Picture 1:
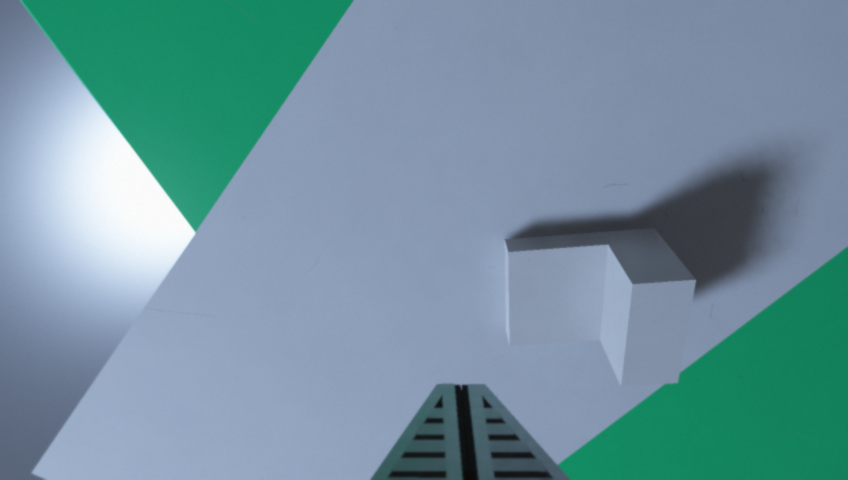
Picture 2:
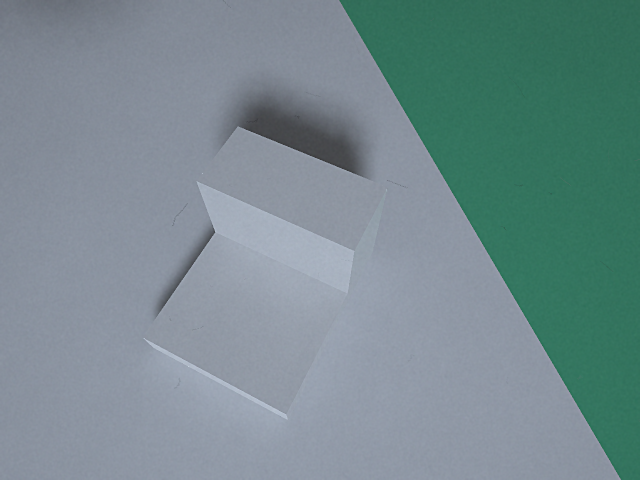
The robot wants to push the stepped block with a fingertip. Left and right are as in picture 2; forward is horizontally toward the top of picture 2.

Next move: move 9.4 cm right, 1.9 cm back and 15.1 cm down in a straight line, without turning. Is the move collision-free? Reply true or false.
false
